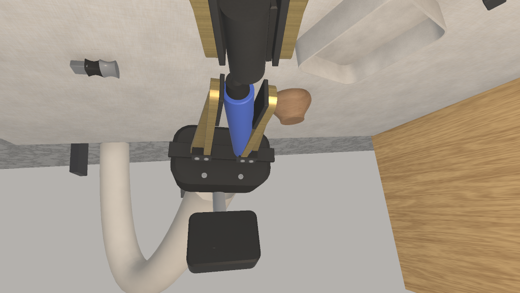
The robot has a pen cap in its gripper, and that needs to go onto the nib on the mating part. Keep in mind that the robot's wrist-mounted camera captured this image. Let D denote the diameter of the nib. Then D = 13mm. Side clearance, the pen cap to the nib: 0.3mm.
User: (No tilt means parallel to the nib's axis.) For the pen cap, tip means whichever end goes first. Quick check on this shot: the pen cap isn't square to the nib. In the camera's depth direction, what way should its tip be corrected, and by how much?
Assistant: Toward the camera, 2°
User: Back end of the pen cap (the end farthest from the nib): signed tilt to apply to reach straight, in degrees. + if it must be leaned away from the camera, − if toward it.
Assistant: 2°
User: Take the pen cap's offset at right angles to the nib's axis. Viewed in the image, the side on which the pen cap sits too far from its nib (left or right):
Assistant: Right
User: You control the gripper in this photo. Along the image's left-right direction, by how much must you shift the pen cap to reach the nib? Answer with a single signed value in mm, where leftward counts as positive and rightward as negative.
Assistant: +5.2 mm
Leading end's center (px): [247, 69]
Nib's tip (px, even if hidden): [236, 73]
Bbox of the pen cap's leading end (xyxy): [229, 54, 264, 84]
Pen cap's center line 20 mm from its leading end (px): [246, 39]
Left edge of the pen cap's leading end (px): [229, 70]
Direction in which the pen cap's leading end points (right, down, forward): [-0.03, 0.29, 0.96]
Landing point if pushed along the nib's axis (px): [247, 73]
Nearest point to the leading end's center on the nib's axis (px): [236, 69]
